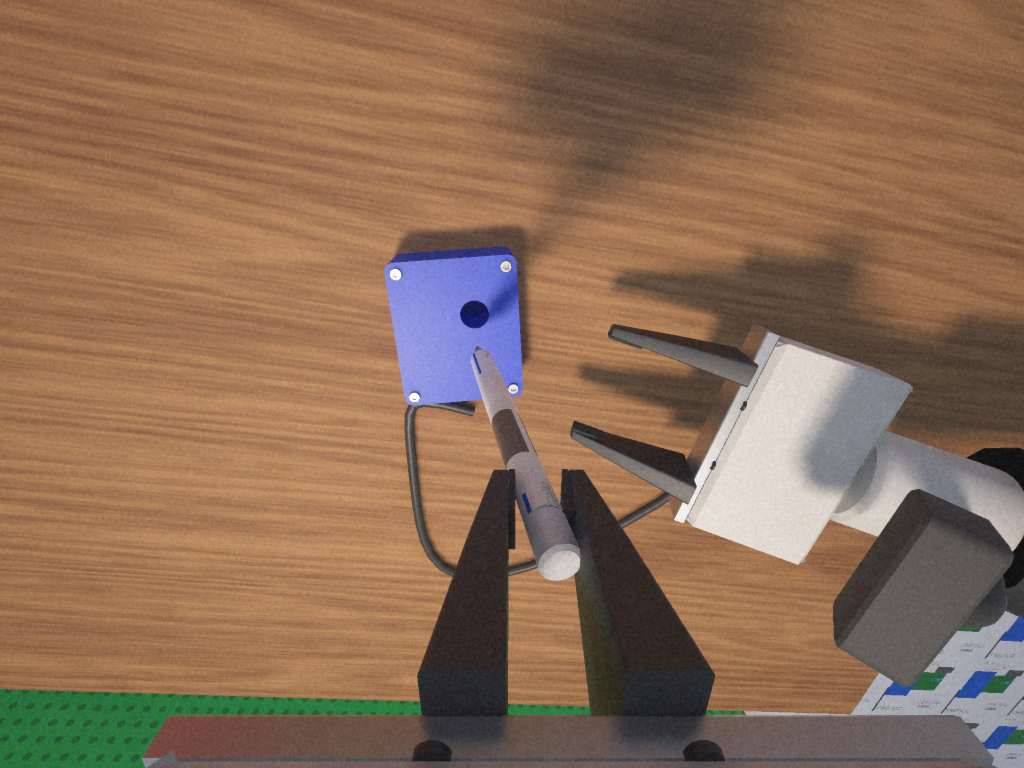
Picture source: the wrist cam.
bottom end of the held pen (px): (476, 347)
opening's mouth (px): (474, 314)
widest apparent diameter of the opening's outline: 29 px
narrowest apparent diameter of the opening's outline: 28 px
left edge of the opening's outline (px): (460, 315)
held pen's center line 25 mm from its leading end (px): (483, 365)
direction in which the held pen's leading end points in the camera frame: [-0.19, -0.39, 0.90]
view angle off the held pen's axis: 20.1 deg
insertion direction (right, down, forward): [-0.08, -0.40, 0.91]
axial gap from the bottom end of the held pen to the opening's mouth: 19 mm
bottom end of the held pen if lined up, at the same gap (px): (475, 325)
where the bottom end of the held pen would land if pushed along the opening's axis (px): (476, 334)

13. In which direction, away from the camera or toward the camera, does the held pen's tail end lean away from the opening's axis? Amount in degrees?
toward, 0.3 deg

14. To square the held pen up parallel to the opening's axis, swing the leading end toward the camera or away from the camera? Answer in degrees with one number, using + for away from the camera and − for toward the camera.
-0.3

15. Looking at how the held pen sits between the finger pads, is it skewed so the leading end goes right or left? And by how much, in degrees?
left, 11.0 deg

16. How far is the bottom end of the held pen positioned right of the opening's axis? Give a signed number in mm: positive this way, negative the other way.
0

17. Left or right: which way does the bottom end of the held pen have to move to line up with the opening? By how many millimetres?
0 mm

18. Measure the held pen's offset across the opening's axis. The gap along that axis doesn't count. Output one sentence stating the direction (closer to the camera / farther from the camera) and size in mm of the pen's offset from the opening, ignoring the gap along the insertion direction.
The pen is 11 mm farther from the camera.

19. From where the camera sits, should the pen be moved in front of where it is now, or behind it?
in front

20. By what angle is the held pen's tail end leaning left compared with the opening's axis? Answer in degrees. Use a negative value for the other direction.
-6.2

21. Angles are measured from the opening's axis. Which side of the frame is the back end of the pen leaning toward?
Right
